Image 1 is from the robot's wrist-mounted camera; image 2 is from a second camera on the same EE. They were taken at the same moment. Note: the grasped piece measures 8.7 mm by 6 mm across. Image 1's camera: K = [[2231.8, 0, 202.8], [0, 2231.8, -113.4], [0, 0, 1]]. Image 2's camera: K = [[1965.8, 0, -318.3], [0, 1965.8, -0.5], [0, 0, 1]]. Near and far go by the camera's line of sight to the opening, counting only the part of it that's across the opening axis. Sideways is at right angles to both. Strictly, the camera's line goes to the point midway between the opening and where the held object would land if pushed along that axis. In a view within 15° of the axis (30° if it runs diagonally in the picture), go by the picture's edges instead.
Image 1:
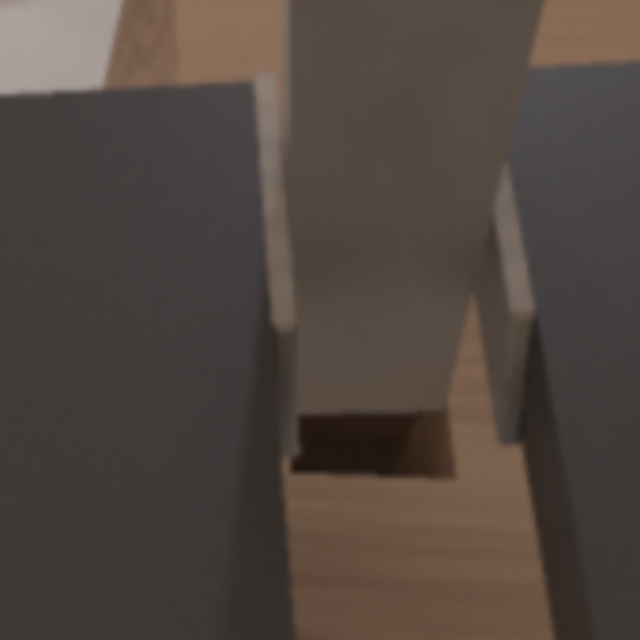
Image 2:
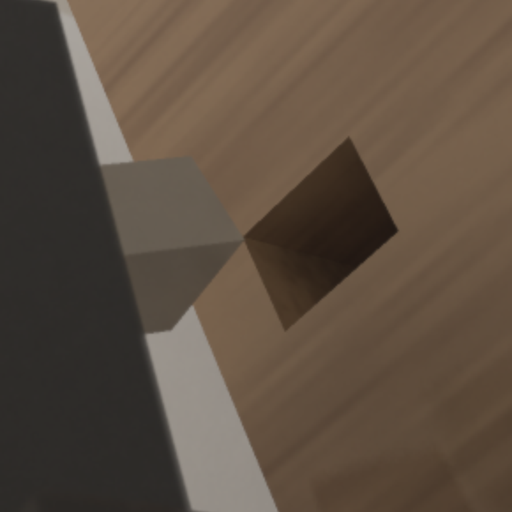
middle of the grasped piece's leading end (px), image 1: (362, 359)
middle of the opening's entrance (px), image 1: (368, 419)
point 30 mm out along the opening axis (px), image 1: (504, 131)
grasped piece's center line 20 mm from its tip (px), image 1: (376, 237)
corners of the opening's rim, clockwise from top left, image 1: (282, 360), (443, 368), (457, 480), (290, 473)
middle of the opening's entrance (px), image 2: (317, 234)
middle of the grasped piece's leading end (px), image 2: (183, 243)
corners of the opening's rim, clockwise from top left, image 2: (242, 236), (349, 135), (398, 231), (285, 332)
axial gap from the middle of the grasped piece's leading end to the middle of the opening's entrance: 9 mm
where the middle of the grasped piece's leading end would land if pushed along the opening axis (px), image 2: (296, 272)
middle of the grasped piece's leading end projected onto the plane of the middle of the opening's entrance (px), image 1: (328, 434)
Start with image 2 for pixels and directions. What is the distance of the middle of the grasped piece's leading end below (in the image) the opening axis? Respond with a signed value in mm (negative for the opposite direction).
3
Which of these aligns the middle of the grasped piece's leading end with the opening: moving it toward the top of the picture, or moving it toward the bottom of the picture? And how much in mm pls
3 mm up
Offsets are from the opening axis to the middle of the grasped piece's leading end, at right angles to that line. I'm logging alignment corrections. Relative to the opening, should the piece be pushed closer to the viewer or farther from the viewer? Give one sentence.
It should be pushed closer to the viewer.
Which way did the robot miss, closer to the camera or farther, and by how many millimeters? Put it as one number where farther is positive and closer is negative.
+1 mm
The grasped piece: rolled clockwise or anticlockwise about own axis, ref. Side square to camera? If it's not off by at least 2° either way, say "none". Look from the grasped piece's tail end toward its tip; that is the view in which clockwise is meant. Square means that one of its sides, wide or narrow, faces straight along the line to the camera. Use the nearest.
anticlockwise
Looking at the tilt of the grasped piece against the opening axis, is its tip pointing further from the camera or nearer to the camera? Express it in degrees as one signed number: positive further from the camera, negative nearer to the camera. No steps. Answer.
1.5
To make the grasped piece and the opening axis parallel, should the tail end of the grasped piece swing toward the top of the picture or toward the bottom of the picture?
up
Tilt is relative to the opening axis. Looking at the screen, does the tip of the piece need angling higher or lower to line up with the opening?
Lower
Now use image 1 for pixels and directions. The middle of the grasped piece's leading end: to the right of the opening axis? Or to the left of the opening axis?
left
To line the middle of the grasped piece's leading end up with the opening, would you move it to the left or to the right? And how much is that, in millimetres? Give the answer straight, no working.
2 mm right
